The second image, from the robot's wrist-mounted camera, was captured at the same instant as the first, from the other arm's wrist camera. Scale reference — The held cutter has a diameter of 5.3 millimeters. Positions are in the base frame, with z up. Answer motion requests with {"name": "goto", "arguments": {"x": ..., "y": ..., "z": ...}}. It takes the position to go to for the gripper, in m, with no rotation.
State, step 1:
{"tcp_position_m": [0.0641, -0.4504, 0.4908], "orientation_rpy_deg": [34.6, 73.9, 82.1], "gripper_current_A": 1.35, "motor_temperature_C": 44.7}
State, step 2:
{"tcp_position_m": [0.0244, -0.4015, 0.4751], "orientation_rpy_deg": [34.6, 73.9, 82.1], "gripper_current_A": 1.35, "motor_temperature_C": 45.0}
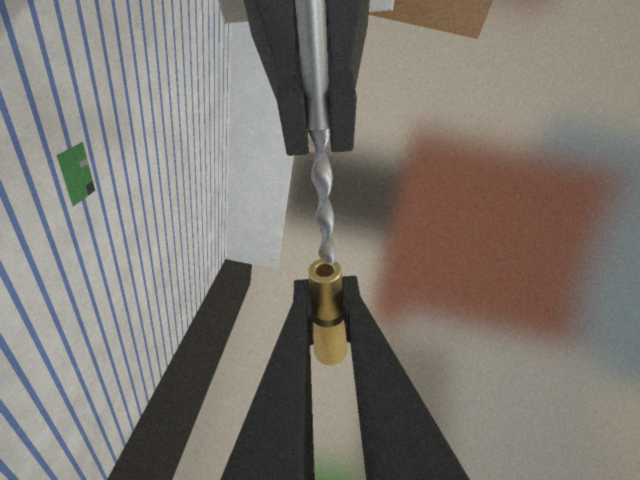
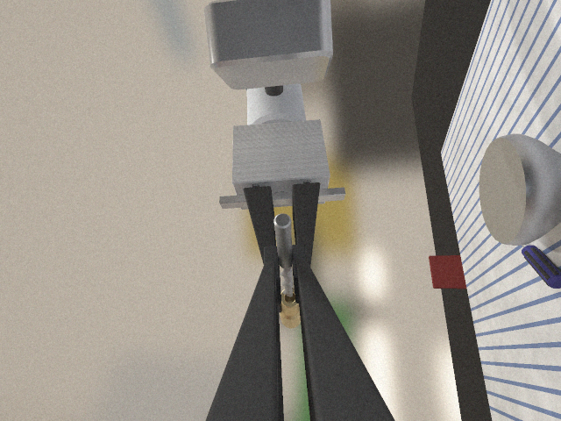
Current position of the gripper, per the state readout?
[0.0244, -0.4015, 0.4751]
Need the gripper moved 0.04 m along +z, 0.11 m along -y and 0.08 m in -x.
{"name": "goto", "arguments": {"x": -0.0556, "y": -0.5115, "z": 0.5151}}
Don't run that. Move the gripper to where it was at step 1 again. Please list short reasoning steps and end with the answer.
Now at [0.0244, -0.4015, 0.4751]
Move by [0.0397, -0.0489, 0.0157]
x: 0.0244 + 0.0397 = 0.0641
y: -0.4015 - 0.0489 = -0.4504
z: 0.4751 + 0.0157 = 0.4908
Answer: {"name": "goto", "arguments": {"x": 0.0641, "y": -0.4504, "z": 0.4908}}
